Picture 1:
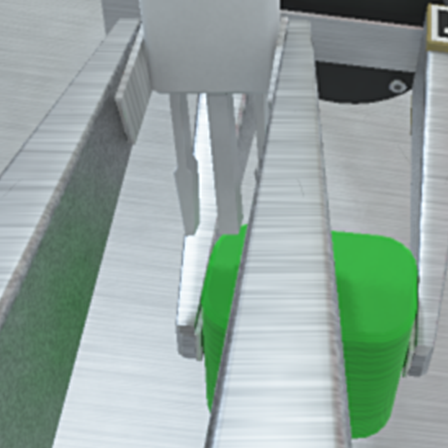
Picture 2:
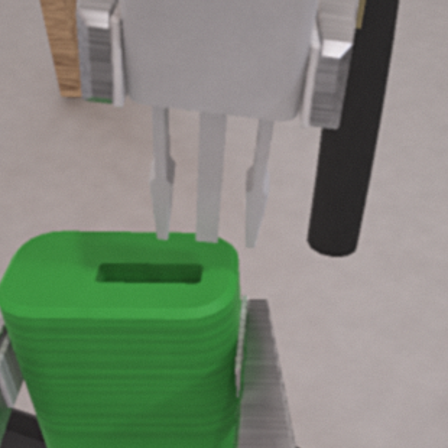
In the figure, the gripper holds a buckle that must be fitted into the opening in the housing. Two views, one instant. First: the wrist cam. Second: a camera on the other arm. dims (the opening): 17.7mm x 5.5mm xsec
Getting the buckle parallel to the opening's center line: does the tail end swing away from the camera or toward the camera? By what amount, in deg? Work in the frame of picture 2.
away, 19°
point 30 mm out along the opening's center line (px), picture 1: (294, 159)
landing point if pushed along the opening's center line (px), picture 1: (231, 258)
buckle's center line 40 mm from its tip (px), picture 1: (212, 19)
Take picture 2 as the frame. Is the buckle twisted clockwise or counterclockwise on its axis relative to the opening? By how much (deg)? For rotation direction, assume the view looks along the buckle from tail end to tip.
counterclockwise, 1°
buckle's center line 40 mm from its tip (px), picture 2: (219, 15)
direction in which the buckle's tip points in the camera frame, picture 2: [-0.16, 0.48, 0.86]
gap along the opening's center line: 9.2 mm
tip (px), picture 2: (207, 230)
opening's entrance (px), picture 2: (149, 273)
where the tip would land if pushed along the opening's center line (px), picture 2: (211, 276)
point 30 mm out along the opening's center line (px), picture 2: (123, 103)
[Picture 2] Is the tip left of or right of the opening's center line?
right
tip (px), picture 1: (231, 228)
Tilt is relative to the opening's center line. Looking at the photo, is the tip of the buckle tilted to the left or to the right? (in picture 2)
To the left.
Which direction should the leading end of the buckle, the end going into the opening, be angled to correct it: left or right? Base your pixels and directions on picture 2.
right
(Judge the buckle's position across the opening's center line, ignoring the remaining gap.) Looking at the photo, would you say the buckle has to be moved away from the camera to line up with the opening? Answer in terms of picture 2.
Yes
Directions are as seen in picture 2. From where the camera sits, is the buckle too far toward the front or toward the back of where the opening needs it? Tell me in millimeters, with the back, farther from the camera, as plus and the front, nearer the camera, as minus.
-2.7 mm
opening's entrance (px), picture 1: (287, 266)
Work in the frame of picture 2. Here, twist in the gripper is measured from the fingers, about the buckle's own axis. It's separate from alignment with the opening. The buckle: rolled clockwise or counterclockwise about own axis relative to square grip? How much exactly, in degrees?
0°
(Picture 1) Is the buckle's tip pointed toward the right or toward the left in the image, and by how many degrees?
Toward the right, 5°
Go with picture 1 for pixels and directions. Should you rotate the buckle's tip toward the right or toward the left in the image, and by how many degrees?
Toward the left, 5°
